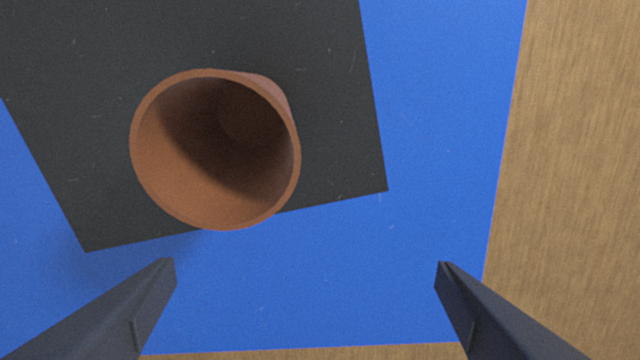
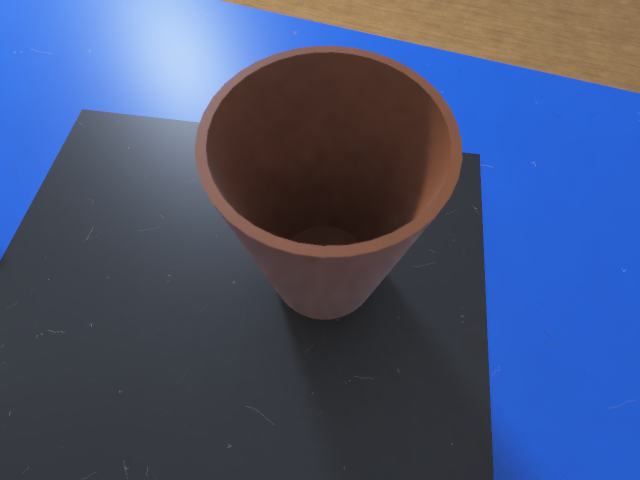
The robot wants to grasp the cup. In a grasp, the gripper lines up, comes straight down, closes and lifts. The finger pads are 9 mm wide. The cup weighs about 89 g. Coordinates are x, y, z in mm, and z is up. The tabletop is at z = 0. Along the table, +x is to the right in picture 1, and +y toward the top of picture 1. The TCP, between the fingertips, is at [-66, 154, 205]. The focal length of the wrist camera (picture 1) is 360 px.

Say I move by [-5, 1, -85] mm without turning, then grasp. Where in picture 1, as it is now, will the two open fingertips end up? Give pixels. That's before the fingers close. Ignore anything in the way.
[225, 164] and [370, 167]

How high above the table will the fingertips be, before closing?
120 mm

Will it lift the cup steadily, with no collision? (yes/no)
no

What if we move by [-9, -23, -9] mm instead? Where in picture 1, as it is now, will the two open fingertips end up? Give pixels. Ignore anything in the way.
[168, 313] and [390, 315]

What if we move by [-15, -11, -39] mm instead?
[177, 234] and [362, 237]
